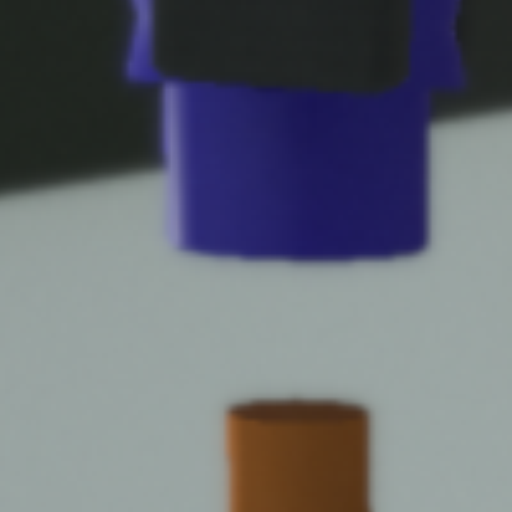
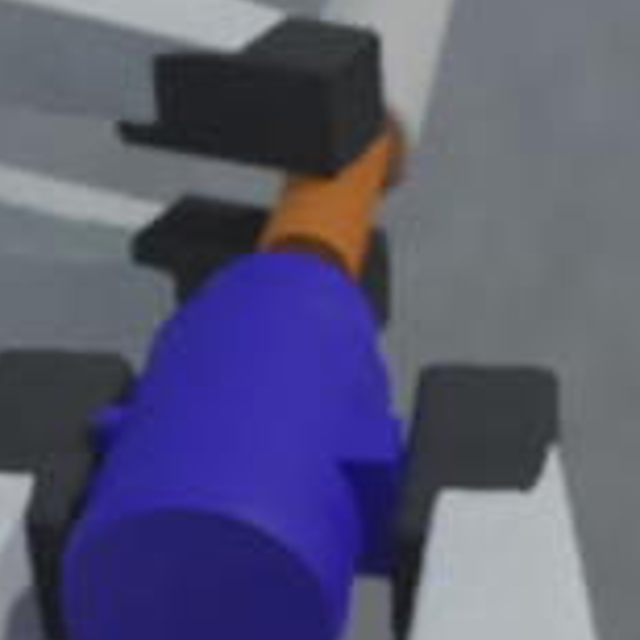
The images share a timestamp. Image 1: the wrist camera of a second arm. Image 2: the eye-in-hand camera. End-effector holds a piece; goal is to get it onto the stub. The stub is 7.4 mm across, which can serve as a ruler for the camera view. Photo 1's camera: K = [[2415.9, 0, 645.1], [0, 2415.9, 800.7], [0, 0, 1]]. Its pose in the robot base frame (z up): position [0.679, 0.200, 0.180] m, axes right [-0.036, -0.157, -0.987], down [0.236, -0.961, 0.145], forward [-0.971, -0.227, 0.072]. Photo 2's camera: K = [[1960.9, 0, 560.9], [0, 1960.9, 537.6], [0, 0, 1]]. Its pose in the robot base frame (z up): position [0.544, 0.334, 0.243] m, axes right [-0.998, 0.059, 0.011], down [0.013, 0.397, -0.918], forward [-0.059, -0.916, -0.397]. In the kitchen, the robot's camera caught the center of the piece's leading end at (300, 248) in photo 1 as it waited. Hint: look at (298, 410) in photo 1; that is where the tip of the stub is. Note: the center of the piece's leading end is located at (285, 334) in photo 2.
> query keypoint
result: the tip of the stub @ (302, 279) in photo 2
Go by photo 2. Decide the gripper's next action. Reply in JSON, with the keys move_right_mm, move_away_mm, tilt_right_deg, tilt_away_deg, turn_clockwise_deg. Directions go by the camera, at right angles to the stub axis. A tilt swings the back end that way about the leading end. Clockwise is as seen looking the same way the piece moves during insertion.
{"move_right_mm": -0.1, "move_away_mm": -0.2, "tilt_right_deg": 0, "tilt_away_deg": 0, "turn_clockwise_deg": 0}
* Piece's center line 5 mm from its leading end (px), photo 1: (298, 145)
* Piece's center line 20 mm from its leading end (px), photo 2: (237, 491)
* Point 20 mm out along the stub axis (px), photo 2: (257, 419)
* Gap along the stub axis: 8.2 mm
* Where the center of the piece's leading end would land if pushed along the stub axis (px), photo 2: (302, 281)
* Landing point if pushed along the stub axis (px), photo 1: (302, 410)
